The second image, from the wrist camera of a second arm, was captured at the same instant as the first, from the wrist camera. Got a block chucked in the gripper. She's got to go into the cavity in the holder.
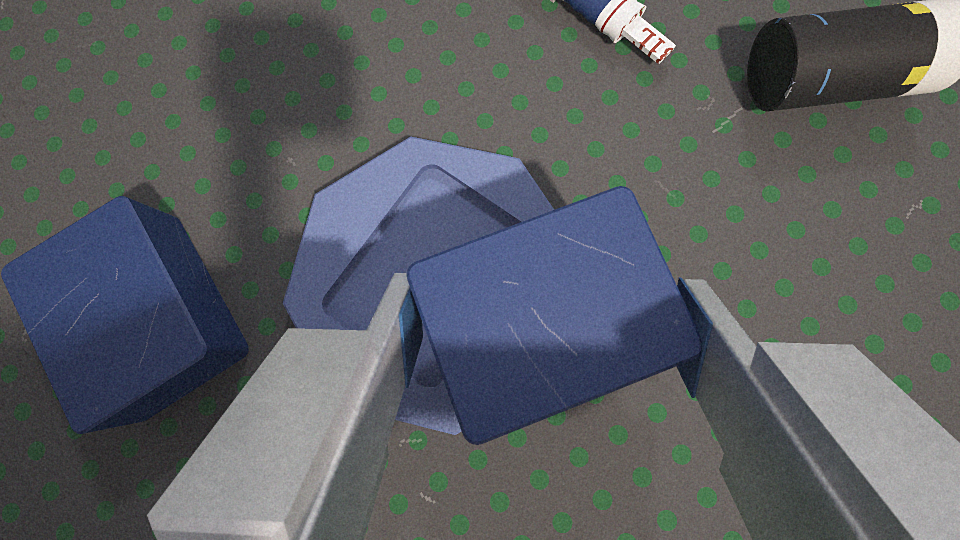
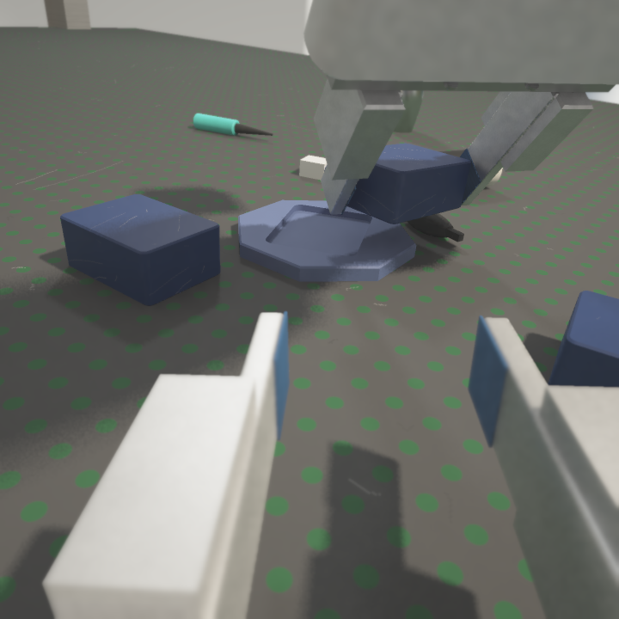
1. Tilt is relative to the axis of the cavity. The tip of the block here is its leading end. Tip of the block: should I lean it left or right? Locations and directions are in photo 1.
Right.
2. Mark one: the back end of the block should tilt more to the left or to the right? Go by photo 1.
left
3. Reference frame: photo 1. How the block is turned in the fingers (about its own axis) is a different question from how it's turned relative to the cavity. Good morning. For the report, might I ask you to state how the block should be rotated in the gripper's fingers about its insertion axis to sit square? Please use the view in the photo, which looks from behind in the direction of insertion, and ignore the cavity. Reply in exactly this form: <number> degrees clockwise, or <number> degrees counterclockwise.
22.7 degrees clockwise
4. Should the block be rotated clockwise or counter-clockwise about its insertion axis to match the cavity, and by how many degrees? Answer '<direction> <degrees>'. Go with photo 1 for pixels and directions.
counter-clockwise 33.4
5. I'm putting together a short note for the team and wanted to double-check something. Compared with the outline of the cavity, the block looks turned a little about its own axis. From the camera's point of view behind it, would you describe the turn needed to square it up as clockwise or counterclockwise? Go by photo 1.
Counterclockwise
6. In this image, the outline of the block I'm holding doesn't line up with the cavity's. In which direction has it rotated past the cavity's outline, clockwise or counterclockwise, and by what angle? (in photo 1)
Clockwise, 33.4°.
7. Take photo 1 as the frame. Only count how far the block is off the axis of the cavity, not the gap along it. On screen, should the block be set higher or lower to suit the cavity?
higher
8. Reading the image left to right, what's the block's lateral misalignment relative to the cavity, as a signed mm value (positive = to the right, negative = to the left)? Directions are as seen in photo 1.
+32 mm
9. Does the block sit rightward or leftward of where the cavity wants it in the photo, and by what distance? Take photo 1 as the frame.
Rightward, 32 mm
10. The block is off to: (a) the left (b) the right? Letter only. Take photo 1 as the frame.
b
